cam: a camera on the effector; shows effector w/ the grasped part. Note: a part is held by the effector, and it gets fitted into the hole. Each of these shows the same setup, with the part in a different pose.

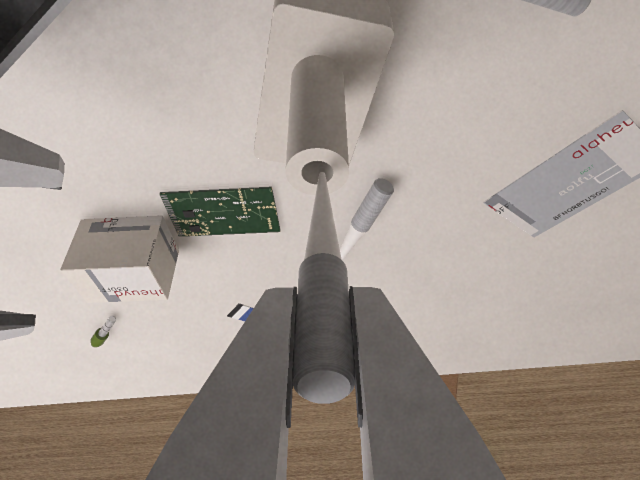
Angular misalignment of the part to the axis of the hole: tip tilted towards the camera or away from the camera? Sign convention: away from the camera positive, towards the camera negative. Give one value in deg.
14.6
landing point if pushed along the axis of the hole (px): (322, 172)
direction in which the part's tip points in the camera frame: [0.00, -0.59, 0.81]

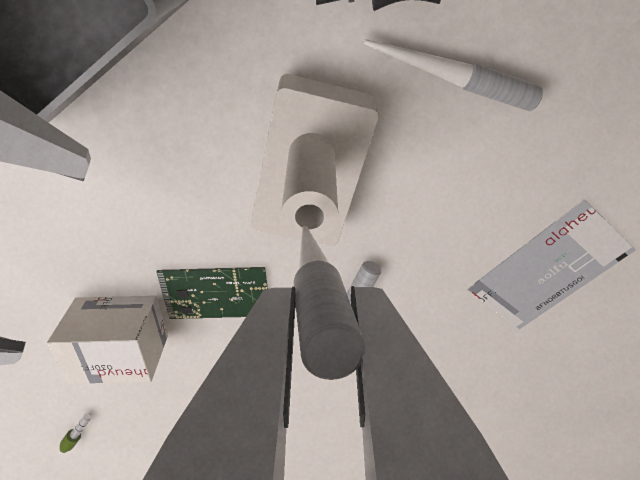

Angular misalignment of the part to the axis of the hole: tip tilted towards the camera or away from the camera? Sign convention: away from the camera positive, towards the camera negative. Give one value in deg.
17.0
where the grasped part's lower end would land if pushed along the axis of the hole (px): (305, 214)
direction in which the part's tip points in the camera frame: [-0.09, -0.29, 0.95]
